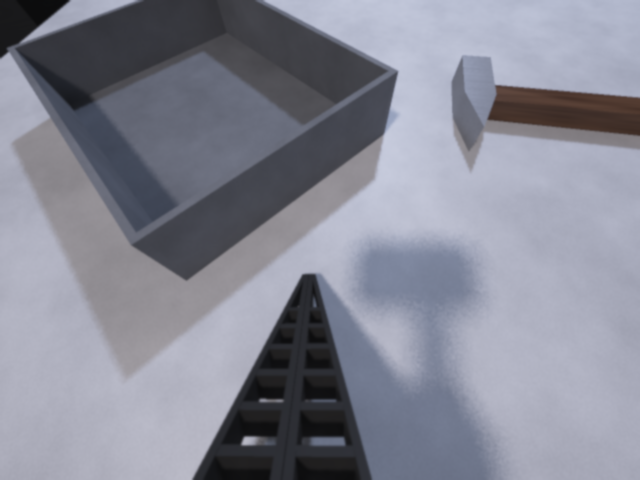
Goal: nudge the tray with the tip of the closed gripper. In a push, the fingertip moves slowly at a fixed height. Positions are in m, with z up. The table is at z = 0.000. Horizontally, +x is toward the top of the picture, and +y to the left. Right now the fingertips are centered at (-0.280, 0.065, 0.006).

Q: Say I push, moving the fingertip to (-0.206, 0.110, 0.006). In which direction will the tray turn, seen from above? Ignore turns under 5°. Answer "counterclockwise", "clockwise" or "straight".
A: straight

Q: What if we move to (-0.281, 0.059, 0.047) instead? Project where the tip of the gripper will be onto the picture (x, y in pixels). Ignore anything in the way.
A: (316, 246)

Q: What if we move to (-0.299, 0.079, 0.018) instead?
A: (273, 312)
